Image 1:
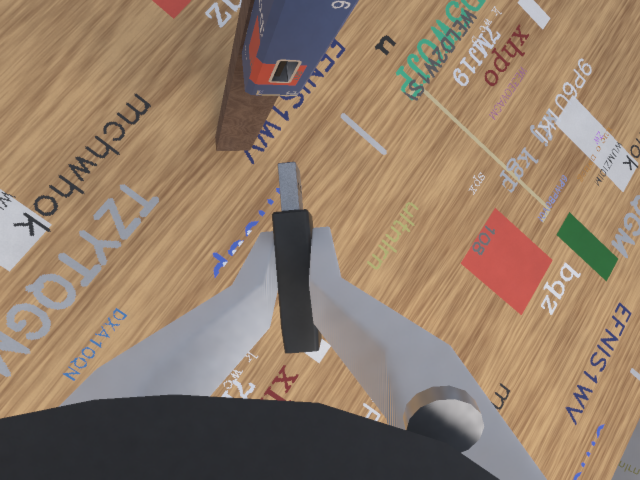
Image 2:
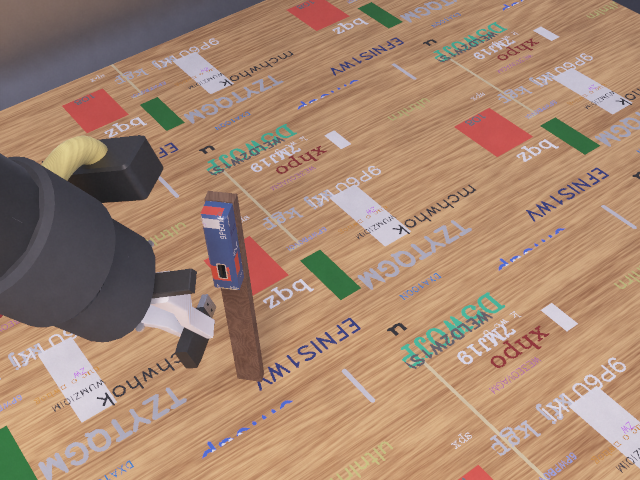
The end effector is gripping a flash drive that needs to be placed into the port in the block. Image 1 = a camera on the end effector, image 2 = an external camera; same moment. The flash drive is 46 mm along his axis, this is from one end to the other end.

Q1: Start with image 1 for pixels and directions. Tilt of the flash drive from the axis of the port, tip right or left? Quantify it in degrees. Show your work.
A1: Tip at (289,166)
30 mm back along its center line: (298,283)
If it were straight, that would be at (299,283)
The difference has a component of 0.3 px left
At about 3.92 px/mm, that's 0.3 / 3.92 = 0.1 mm
Its rear end leans asin(0.1 / 30) = 0° that way
=> 0°
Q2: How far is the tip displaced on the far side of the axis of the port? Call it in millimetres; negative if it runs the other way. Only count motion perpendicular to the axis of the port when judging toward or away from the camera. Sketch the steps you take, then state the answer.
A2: Image 1: tip at (289,166), port at (284,71)
Image 2: tip at (209,300), port at (222,271)
Let g be the gap along the axis, d the offset away from image 1's camera, and s the offset to the right in image 1
s ≈ -0.9 mm
In image 1 it looks 22.8 mm out along the axis: 0.92 g + 0.4 d = 22.8
In image 2 it looks -0.9 mm across the axis (right is positive): 0.57 d + 0.82 s = -0.9
Solving: g = 24.9 mm, d = -0.3 mm
=> -0.3
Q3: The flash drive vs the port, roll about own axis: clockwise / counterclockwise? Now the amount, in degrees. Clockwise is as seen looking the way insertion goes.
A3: counterclockwise, 20°
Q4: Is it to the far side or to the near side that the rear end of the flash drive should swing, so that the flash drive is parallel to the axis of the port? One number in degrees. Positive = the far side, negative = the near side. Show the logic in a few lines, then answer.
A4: If it were straight, the flash drive would be seen about 78° from end-on
It's seen about 78° from end-on
Its rear end leans 78 - 78 = 0°
=> 0
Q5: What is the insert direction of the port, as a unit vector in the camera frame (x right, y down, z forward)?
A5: [-0.09, -1.00, 0.03]
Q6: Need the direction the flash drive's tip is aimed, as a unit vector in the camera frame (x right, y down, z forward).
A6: [-0.08, -1.00, 0.03]
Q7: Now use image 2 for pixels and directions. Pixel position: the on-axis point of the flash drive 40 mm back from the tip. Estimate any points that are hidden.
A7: (189,352)
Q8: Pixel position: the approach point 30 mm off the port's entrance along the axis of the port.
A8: (208,307)
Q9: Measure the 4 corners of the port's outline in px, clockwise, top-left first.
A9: (217,264), (224,265), (226,278), (219,277)
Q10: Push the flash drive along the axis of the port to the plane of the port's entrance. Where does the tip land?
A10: (220,270)
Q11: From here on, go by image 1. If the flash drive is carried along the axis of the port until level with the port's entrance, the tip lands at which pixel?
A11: (281,71)
